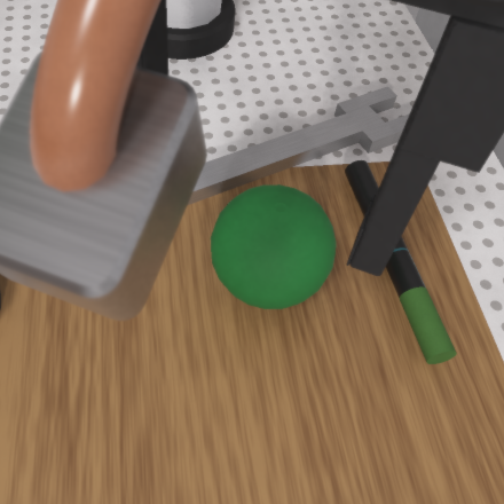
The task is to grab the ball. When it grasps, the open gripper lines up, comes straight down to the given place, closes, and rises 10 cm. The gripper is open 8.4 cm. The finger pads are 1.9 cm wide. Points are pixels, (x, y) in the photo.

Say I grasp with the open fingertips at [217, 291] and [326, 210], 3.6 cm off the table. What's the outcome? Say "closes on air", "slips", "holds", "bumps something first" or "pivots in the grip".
holds
